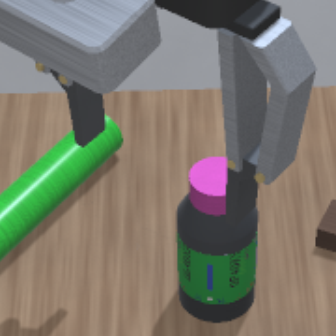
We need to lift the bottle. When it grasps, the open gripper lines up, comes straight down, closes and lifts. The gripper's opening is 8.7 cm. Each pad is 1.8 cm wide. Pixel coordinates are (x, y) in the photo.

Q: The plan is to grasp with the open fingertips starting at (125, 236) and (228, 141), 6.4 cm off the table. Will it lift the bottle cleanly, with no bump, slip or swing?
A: No
